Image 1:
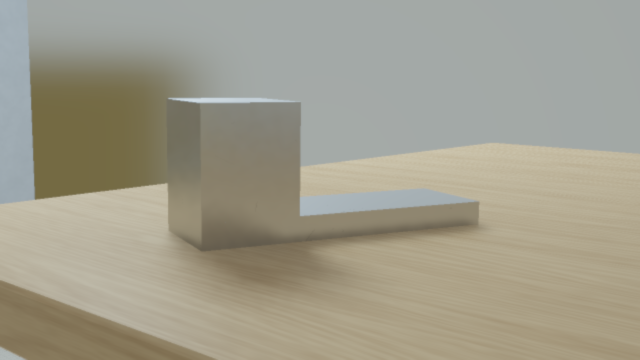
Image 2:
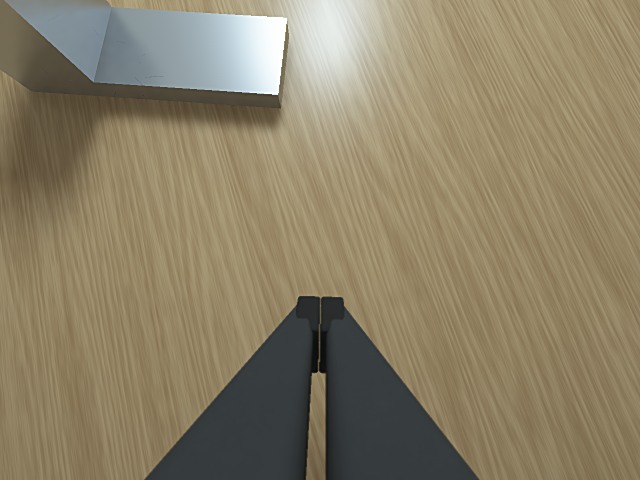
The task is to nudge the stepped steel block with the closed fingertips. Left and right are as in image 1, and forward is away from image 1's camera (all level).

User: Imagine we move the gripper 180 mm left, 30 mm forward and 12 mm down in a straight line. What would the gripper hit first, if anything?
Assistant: Nothing
